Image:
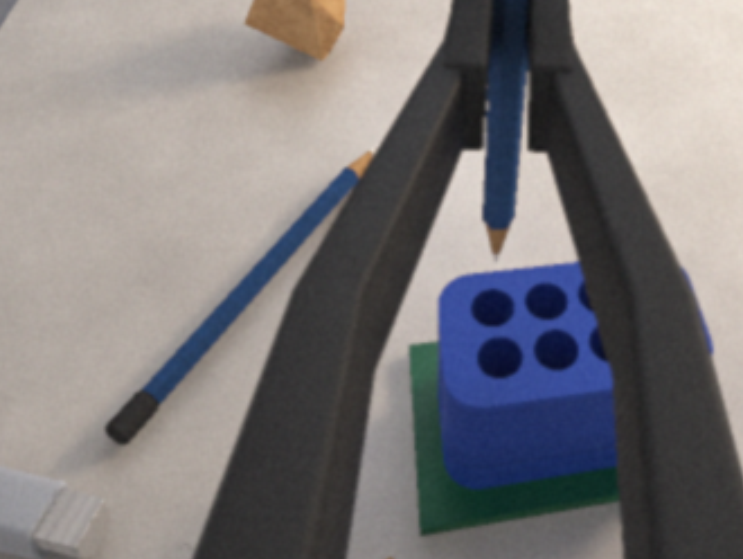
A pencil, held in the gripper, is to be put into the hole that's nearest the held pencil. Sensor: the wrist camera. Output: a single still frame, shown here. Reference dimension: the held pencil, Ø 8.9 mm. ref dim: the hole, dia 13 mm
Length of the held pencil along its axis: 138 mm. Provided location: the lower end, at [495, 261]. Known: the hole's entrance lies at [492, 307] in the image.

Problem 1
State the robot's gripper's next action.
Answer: It's lined up and straight, so push it straight in.

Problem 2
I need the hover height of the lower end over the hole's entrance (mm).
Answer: 23.2

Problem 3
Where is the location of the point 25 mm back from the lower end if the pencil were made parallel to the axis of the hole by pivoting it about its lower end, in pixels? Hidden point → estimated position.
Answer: [499, 201]

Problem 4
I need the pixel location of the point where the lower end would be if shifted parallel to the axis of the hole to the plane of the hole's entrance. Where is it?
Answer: [492, 310]
